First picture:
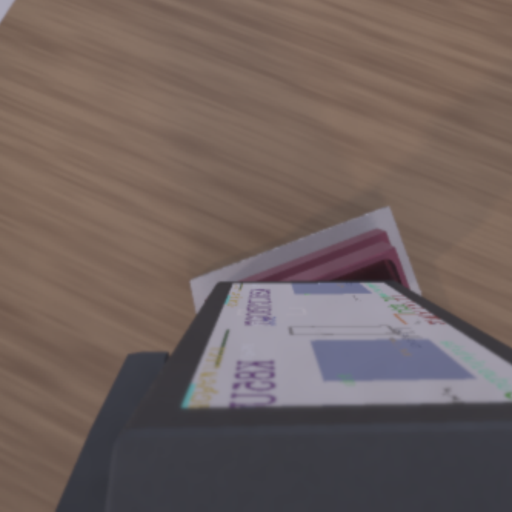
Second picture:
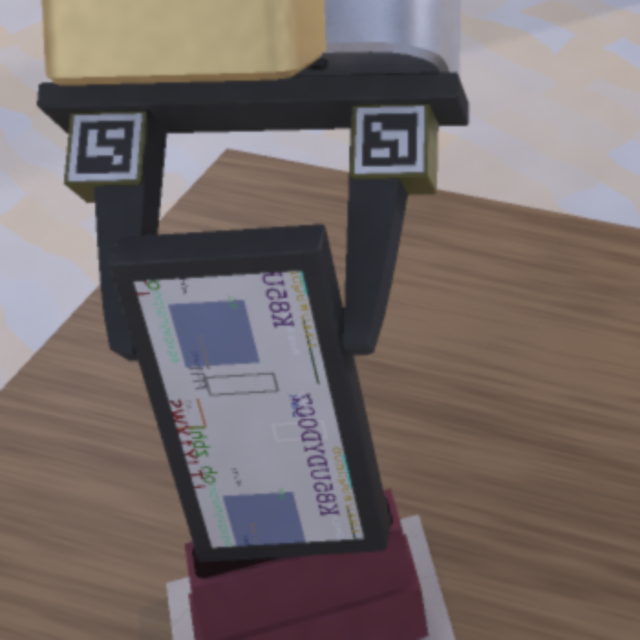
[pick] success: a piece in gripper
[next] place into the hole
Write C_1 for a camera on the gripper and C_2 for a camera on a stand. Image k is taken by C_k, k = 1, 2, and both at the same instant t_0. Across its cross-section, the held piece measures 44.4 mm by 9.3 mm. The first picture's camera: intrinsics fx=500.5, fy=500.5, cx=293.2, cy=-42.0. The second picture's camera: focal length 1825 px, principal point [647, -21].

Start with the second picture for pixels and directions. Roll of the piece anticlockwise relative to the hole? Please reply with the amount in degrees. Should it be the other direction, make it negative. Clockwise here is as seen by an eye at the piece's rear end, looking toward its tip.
-18
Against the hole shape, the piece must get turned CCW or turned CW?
CCW
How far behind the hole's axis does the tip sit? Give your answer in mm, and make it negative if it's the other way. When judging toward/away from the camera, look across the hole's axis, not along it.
-3.0
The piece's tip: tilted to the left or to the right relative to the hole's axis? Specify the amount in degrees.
right, 2 degrees
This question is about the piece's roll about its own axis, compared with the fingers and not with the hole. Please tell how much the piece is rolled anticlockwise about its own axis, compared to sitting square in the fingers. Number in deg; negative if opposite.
0
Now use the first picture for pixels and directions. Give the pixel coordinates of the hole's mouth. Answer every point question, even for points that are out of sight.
[311, 317]
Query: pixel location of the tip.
[307, 303]
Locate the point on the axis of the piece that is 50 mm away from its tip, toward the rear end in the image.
[332, 361]
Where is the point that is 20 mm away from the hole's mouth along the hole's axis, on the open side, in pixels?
[316, 338]
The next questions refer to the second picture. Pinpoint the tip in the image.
[294, 542]
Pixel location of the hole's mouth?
[293, 535]
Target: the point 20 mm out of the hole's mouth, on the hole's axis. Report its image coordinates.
[280, 474]
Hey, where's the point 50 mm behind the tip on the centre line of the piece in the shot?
[253, 384]
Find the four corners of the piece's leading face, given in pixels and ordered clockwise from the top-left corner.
[206, 533], [389, 522], [385, 550], [199, 561]
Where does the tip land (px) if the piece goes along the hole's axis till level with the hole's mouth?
[295, 545]
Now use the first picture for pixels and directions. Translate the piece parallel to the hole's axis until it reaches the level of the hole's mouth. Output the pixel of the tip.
[307, 302]
